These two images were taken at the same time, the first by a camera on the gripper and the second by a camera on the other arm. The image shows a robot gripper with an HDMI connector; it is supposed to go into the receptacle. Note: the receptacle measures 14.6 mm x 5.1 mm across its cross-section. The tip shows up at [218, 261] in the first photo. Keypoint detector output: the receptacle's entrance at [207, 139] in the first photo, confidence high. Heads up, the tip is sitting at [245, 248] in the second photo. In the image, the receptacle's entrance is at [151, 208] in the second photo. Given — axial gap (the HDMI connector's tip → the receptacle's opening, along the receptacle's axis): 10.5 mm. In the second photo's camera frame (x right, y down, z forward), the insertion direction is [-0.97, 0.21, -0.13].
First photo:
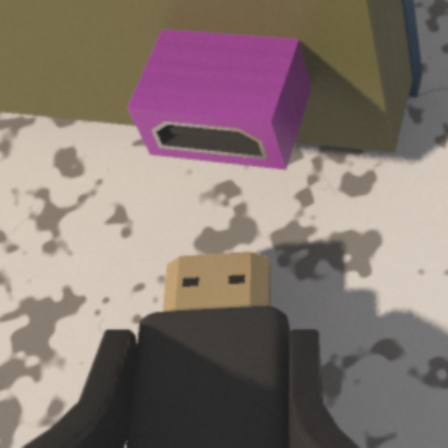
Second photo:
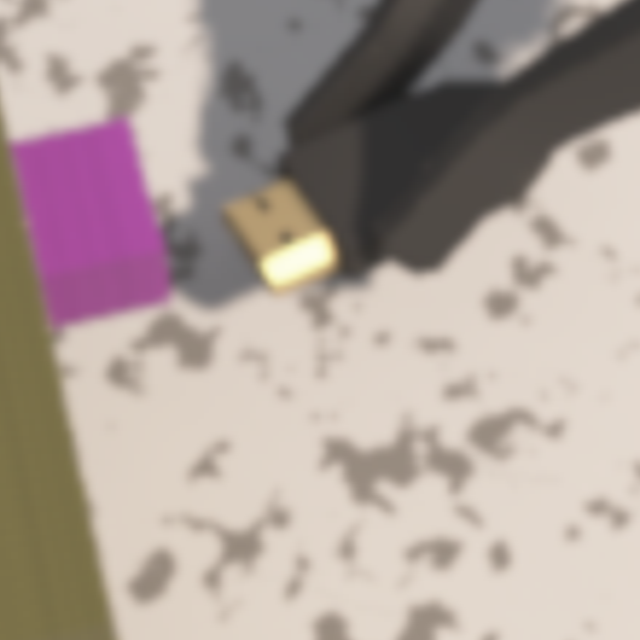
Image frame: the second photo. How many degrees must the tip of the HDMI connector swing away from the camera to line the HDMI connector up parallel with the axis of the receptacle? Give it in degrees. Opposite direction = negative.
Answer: 9
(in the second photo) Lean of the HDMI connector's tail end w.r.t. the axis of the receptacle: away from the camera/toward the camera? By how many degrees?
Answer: away, 9 degrees
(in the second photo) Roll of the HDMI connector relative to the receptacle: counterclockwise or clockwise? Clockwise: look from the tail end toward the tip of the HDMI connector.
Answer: clockwise
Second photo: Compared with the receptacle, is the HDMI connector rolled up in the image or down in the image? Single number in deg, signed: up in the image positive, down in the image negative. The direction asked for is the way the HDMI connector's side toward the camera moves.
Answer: 4
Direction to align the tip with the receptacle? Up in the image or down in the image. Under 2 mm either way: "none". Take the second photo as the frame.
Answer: up
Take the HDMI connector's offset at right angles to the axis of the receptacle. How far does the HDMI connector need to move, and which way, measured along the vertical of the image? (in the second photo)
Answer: 6.9 mm toward the top
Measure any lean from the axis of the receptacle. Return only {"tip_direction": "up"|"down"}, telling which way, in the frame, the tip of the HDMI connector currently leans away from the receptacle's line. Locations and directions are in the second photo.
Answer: {"tip_direction": "down"}
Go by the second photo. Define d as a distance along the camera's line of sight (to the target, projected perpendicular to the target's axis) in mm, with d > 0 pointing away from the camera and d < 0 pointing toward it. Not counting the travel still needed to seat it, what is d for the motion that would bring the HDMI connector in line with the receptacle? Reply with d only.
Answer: -11.7
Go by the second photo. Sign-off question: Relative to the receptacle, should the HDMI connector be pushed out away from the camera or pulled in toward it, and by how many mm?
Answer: In toward the camera, 11.7 mm
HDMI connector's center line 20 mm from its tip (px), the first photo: [210, 402]
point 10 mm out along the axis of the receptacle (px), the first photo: [183, 201]
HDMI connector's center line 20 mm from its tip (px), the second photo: [389, 182]
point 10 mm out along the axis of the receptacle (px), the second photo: [236, 190]
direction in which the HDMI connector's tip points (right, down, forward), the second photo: [-0.87, 0.40, -0.28]
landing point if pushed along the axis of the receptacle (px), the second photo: [160, 267]
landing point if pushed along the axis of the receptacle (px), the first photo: [239, 197]
